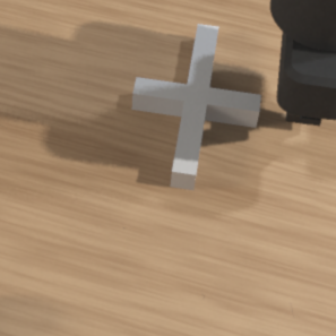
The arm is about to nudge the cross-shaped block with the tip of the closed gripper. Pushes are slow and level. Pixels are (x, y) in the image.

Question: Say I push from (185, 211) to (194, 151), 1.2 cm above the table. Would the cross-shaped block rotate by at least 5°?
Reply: No
